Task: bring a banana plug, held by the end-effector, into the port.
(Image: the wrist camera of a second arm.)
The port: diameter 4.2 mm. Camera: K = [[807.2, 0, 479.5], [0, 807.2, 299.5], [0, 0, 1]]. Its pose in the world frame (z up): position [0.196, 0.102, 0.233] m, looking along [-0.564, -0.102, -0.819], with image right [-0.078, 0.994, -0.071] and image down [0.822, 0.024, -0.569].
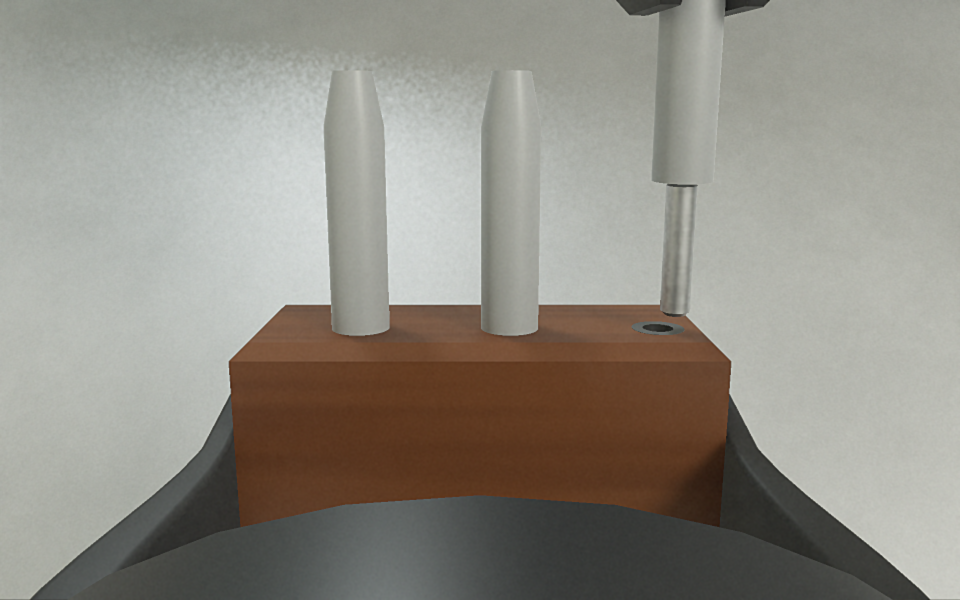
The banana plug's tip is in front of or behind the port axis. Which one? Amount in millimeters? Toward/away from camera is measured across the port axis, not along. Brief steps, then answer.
Tip at [674, 314], port at [657, 328]
Gap along the axis ≈ 2.3 mm
Pushed straight in, it lands at [673, 330]
Its miss has a component of 1.3 px toward the viewer
Scale that way ≈ 1.87 px/mm
Offset = 1.3 / 1.87 = 0.7 mm
Final answer: 0.7 mm in front
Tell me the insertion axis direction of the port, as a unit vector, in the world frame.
[0.67, 0.00, -0.74]
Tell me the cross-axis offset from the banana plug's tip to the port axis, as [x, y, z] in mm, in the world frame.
[-0.7, -2.0, -0.6]
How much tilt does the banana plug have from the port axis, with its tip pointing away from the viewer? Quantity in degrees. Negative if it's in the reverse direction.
2
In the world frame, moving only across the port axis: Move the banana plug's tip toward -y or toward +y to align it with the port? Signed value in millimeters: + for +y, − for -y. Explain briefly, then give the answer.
Move to the right ≈ -2.1 mm, along [0.09, 0.99, 0.09]
Move away from the viewer ≈ 0.7 mm, along [-0.73, 0.13, -0.67]
y: -2.1 × 0.99 + 0.7 × 0.13 = -2.0 mm
Final answer: -2.0
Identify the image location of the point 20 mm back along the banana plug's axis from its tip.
[683, 165]
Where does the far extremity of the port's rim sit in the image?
[658, 324]
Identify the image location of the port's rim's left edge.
[642, 327]
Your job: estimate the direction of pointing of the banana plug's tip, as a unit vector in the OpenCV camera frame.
[0.01, 0.96, 0.26]
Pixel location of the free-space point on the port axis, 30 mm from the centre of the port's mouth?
[669, 103]
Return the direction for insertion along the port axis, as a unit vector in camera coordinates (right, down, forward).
[0.00, 0.97, 0.23]
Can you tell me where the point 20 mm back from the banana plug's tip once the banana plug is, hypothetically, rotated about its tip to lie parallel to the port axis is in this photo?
[683, 164]
